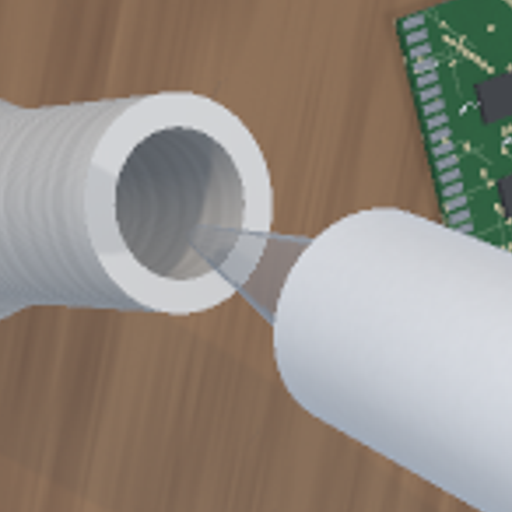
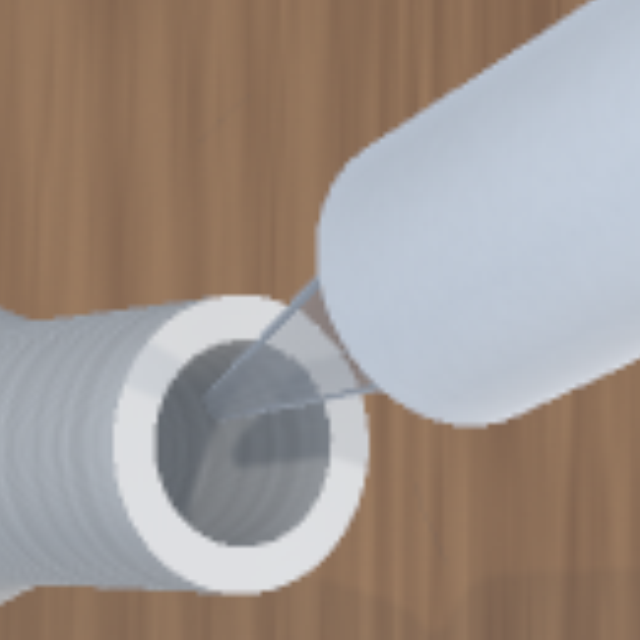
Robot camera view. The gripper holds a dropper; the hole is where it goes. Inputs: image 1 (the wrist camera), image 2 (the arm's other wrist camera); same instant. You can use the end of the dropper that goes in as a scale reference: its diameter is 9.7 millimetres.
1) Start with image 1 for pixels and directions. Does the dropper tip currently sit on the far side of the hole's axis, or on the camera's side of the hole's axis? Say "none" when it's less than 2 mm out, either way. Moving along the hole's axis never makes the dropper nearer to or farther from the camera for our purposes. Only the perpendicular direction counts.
none

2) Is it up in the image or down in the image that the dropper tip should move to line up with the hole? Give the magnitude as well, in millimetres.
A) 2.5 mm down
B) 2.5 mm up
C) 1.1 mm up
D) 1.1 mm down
B

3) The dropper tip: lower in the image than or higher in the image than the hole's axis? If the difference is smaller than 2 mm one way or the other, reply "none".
lower

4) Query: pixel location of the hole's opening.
[181, 204]

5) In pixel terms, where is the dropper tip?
[198, 236]

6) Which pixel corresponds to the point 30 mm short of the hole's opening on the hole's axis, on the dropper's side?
[408, 198]

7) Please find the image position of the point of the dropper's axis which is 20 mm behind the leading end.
[332, 301]

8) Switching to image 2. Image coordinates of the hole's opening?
[244, 442]

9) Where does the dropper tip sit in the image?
[220, 403]

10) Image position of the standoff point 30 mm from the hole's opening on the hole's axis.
[555, 429]

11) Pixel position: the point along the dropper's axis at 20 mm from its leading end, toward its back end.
[400, 303]

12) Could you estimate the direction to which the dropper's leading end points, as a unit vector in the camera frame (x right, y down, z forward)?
[-0.50, 0.38, 0.78]

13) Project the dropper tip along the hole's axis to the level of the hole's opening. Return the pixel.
[216, 403]

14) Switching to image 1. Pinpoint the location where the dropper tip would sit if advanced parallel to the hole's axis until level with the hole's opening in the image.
[196, 236]

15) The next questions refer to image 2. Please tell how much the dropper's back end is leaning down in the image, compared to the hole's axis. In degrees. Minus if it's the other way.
-13
